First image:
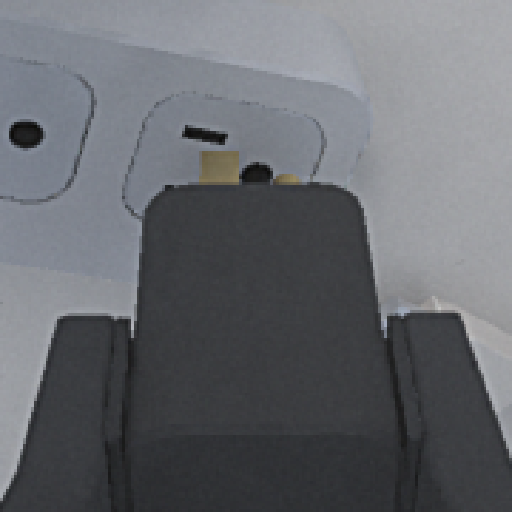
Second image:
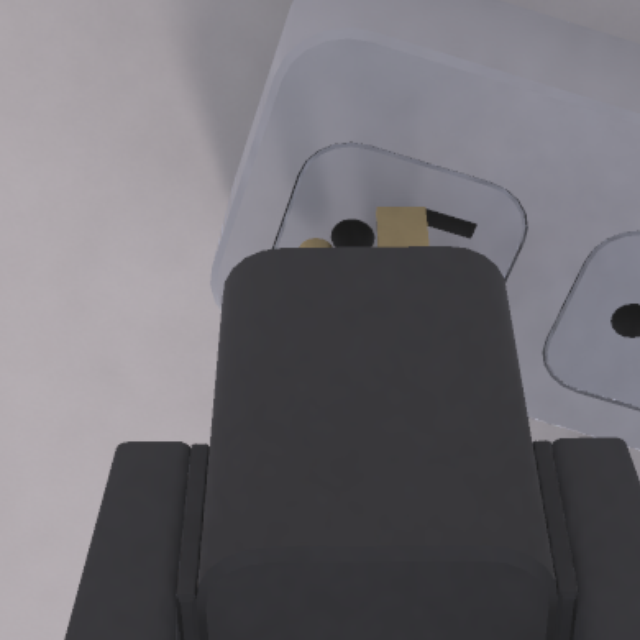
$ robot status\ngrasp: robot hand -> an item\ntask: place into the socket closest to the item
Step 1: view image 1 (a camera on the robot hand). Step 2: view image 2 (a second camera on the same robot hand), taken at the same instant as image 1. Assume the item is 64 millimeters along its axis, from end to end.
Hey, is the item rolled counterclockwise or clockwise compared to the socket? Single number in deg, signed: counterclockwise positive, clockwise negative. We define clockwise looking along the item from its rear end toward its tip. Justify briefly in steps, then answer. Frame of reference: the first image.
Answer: Across its tip, its midline runs from [201, 183] to [299, 182]
Matched to the socket, that would run from [203, 171] to [297, 193]
So it's rolled about 18° counterclockwise
Final answer: 18

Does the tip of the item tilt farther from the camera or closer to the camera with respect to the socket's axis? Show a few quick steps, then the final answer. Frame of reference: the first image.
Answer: If it were straight, the item would be seen about 40° from end-on
It's seen about 38° from end-on
Its rear end leans 40 - 38 = 2° closer to the camera, so its tip points farther from the camera
Final answer: farther

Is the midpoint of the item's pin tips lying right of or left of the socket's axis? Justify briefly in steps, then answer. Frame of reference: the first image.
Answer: Tip at [250, 182], socket at [223, 170]
Gap along the axis ≈ 2.2 mm
Pushed straight in, it lands at [249, 174]
Its miss has a component of 25.1 px right
Scale that way ≈ 5.94 px/mm
Offset = 25.1 / 5.94 = 4.2 mm
Final answer: right

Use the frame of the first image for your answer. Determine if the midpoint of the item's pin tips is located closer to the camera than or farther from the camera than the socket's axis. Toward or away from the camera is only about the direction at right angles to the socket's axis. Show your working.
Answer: The first image: tip at [250, 182], socket at [223, 170]
The second image: tip at [360, 249], socket at [395, 249]
Let g be the gap along the axis, d the offset away from the first image's camera, and s the offset to the right in the first image
s ≈ 4.2 mm
In the first image it looks 2.7 mm out along the axis: 0.64 g + 0.77 d - 0.01 s = 2.7
In the second image it looks 0.4 mm out along the axis: 0.58 g - 0.8 d + 0.13 s = 0.4
Solving: g = 2.2 mm, d = 1.8 mm
Final answer: farther
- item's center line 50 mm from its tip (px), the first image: [259, 419]
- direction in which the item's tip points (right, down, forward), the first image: [0.01, -0.54, 0.84]
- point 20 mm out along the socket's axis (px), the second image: [387, 345]
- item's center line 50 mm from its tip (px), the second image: [372, 545]
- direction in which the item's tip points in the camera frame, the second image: [0.01, -0.54, 0.84]
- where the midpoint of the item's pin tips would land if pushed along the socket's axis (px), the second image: [361, 240]

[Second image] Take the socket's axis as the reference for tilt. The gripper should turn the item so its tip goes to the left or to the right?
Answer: So the tip goes to the right.

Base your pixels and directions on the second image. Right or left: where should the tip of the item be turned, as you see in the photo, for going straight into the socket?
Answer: right

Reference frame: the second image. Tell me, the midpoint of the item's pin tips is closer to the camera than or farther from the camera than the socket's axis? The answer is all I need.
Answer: closer

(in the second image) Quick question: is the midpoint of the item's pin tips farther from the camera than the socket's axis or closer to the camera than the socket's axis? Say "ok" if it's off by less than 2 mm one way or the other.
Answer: ok
